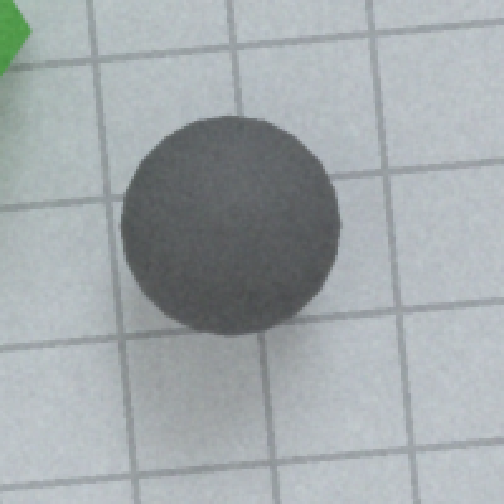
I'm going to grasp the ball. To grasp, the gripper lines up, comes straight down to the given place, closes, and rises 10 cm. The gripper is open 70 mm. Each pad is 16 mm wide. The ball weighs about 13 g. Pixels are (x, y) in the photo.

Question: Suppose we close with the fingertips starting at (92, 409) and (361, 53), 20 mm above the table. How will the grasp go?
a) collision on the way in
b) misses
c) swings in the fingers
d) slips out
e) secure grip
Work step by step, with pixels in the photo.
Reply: Way in: clear.
The fingers overlap it by 15 mm from their tips.
Width at the pads: 33 mm
Once gripped, the pads press on it about 10° from head-on.
Weight: about 13 g
Center of mass: (230, 226), 1 mm horizontally from the middle of where it's gripped
The pads can hold that.
Answer: e
